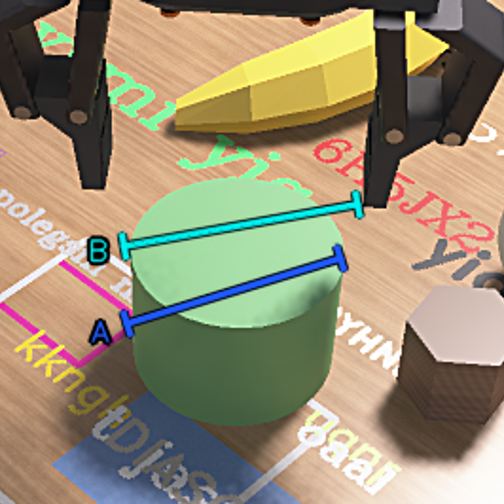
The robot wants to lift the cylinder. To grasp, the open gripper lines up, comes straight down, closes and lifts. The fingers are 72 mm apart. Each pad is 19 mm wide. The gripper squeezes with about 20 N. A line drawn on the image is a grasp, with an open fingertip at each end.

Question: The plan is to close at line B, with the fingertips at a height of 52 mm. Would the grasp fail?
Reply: Yes
